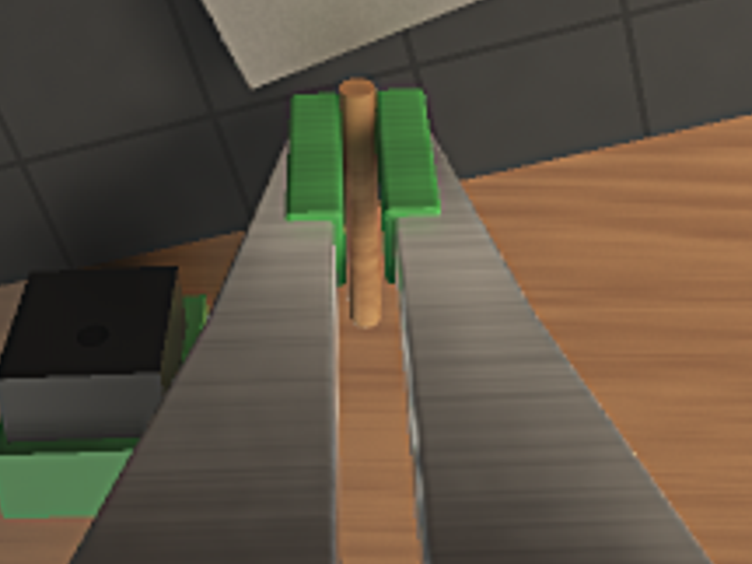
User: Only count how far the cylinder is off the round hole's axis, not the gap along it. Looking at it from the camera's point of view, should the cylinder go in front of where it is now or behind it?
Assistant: behind
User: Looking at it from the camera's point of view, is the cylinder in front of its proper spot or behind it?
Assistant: front
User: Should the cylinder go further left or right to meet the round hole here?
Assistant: left
